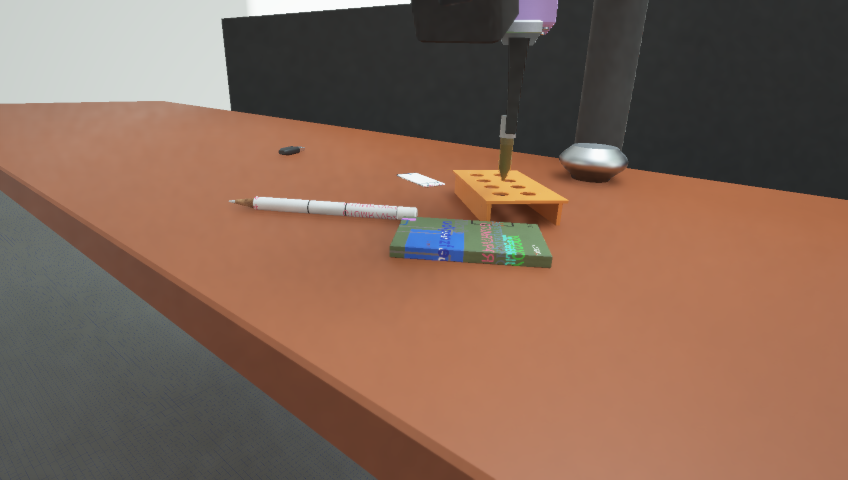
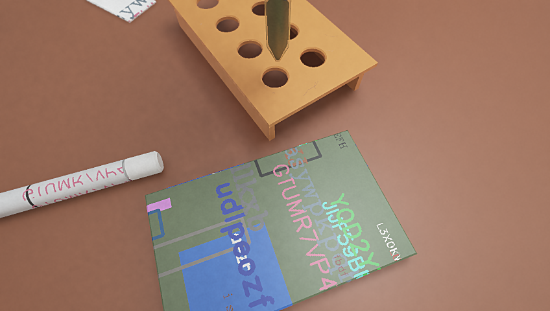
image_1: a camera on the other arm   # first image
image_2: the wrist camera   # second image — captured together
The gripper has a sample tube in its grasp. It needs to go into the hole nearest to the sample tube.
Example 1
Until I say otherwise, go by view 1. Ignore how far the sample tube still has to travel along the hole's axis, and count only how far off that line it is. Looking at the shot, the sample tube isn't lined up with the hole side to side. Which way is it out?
Right
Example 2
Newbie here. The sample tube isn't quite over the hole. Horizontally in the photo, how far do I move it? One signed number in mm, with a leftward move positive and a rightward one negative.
+1.2 mm
